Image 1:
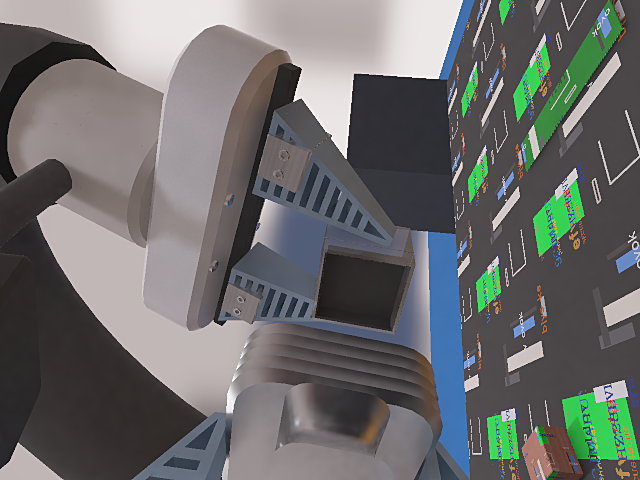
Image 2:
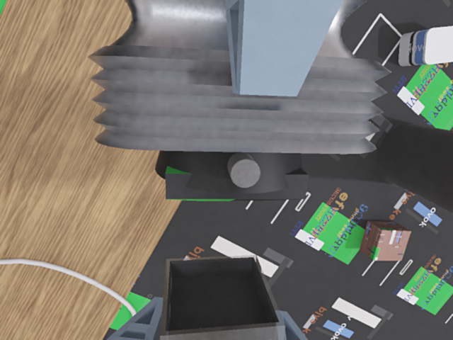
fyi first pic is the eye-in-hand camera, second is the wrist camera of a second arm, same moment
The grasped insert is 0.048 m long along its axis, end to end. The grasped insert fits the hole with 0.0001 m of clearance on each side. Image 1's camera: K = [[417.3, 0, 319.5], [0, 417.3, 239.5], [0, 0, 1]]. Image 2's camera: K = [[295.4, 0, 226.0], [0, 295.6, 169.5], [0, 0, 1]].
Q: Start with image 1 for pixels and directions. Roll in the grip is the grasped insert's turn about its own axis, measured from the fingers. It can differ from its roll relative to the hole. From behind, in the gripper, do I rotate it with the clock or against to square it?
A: against
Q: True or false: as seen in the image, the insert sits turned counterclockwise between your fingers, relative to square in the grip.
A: False
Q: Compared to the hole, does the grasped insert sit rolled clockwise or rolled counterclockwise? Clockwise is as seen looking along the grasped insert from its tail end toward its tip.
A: Clockwise
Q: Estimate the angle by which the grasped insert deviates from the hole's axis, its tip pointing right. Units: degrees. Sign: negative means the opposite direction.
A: -1
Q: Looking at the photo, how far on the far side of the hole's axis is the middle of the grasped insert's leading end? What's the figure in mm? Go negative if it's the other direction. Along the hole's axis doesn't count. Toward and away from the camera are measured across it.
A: 0
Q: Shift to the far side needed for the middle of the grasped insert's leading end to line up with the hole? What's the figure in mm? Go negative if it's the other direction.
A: 0
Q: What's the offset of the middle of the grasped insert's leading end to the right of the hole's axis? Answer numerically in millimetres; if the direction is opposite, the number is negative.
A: -8
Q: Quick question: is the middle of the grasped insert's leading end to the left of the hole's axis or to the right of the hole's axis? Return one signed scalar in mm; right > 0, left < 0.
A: -8
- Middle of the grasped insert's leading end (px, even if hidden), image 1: [331, 363]
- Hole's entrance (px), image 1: [360, 293]
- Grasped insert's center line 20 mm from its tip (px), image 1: [326, 417]
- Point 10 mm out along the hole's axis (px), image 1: [359, 309]
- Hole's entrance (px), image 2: [217, 287]
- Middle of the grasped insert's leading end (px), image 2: [228, 191]
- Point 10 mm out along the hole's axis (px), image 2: [218, 261]
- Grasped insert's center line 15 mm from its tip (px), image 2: [231, 137]
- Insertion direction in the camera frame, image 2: [-0.04, 0.95, 0.30]
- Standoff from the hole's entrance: 38 mm
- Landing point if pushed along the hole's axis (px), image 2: [222, 304]
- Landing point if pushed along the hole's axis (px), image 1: [340, 291]
